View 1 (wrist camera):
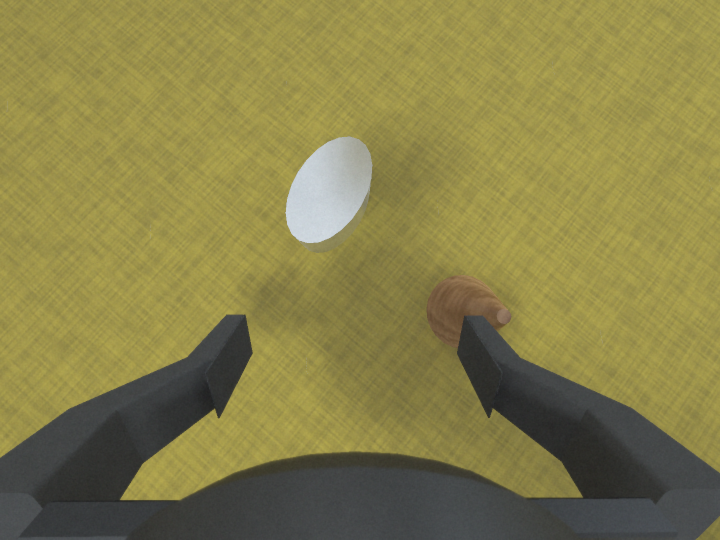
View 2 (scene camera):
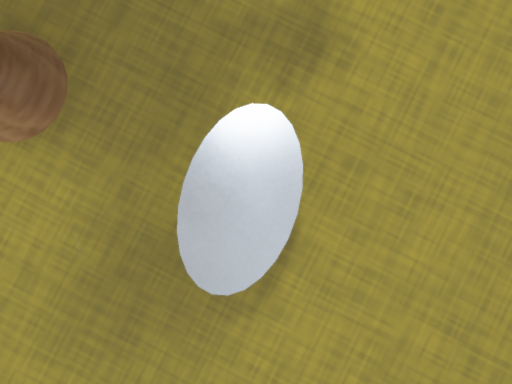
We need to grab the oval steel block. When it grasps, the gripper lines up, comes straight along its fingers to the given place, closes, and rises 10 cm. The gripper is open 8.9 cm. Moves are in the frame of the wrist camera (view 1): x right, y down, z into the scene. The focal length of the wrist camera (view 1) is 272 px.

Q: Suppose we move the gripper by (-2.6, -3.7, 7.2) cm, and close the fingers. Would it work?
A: No.

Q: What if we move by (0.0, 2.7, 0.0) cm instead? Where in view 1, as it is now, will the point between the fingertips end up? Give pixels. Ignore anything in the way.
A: (355, 399)

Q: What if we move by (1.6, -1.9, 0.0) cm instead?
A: (393, 290)

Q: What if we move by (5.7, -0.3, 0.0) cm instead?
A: (490, 327)

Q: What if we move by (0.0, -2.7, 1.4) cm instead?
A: (355, 271)

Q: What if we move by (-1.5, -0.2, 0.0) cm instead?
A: (318, 331)

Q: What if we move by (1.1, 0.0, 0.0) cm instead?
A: (381, 334)

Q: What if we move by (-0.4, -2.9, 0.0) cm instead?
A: (347, 266)
